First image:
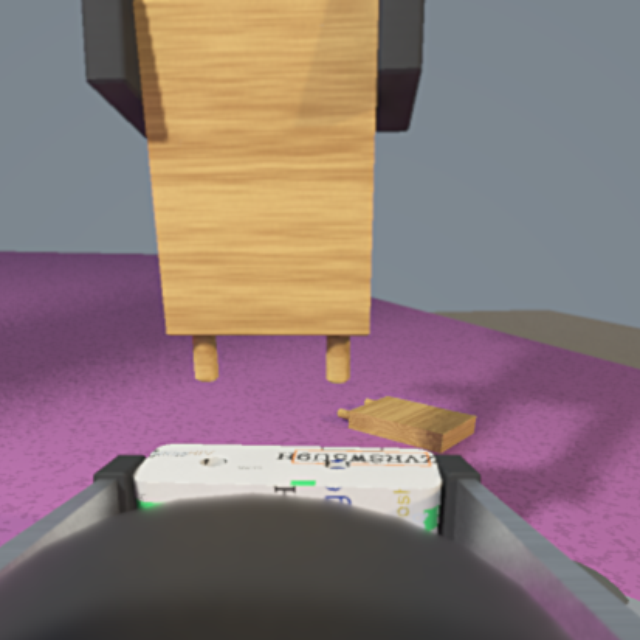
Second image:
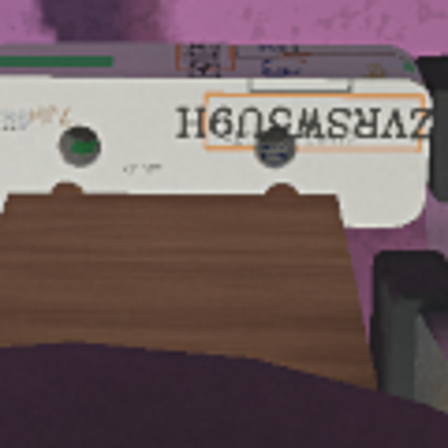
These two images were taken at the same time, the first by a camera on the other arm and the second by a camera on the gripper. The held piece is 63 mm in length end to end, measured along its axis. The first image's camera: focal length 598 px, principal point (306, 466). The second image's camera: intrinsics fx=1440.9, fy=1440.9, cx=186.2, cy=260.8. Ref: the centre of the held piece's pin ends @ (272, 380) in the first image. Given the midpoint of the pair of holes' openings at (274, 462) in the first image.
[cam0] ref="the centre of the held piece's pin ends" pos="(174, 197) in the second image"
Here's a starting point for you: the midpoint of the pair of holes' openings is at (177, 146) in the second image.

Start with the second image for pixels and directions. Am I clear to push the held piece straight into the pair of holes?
Yes. It's lined up and straight, so guide it straight in.
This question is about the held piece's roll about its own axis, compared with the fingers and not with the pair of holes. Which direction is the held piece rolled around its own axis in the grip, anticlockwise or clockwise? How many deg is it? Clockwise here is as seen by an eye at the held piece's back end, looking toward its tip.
0°
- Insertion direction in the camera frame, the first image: [0.01, 0.92, 0.38]
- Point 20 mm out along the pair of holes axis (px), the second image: (174, 203)
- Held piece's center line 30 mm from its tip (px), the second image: (168, 305)
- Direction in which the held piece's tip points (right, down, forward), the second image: [0.02, -0.42, 0.91]
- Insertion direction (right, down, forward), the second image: [0.02, -0.42, 0.91]
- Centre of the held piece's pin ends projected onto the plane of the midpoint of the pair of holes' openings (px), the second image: (177, 146)
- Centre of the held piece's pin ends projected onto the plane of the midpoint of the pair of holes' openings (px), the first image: (274, 462)
